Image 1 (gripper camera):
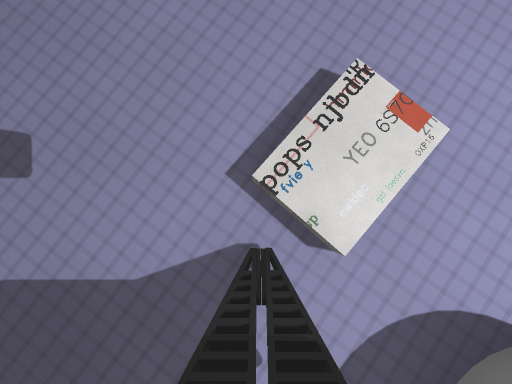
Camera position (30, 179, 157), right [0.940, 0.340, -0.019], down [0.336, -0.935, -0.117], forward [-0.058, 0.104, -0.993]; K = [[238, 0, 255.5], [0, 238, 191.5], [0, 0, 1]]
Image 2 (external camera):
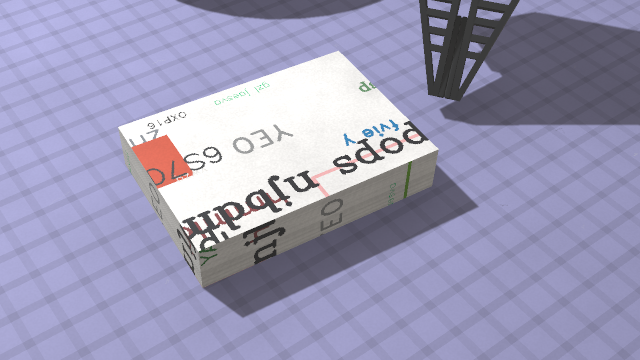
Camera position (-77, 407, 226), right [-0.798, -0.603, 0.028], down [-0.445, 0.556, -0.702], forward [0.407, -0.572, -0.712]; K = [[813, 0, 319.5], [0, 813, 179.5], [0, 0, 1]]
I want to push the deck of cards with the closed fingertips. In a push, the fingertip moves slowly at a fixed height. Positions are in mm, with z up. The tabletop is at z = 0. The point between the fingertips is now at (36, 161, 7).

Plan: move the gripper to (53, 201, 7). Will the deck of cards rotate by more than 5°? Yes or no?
No
